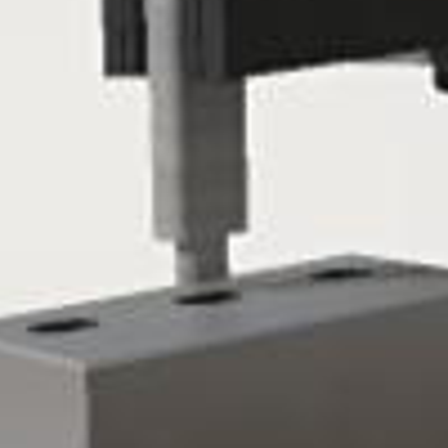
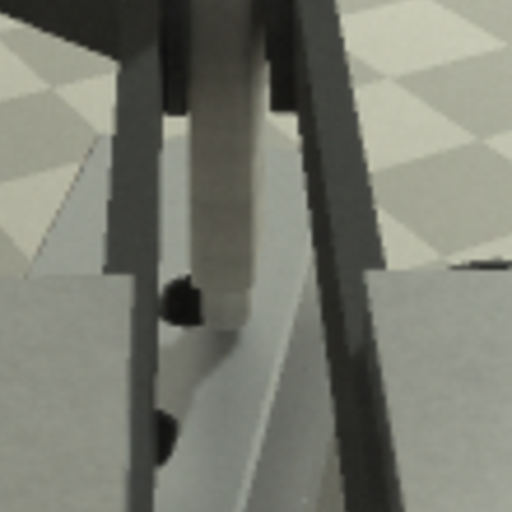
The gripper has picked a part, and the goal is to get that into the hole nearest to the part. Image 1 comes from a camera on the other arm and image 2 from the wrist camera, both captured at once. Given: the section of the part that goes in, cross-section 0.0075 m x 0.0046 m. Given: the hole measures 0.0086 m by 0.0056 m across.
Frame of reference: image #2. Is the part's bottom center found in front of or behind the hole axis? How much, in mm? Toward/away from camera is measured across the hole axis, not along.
in front, 3.7 mm
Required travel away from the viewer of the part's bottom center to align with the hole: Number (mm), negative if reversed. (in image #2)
3.7
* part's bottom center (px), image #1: (202, 280)
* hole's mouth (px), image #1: (209, 298)
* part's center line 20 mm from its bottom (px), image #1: (198, 120)
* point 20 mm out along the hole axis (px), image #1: (205, 135)
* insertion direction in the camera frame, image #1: [0.04, 0.98, 0.17]
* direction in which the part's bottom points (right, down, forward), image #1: [0.05, 0.98, 0.17]
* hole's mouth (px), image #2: (190, 300)
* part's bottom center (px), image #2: (228, 309)
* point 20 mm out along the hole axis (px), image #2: (187, 113)
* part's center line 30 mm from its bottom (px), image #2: (226, 19)
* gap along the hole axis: 1.3 mm
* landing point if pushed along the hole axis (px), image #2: (228, 321)
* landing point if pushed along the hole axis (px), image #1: (203, 290)
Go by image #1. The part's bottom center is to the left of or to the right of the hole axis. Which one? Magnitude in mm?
left, 0.7 mm
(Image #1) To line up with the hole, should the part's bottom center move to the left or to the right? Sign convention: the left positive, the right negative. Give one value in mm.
-0.7
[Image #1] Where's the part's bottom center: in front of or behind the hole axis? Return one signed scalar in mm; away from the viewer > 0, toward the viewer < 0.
5.2
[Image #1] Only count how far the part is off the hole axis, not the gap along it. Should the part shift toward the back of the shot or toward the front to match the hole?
Toward the front
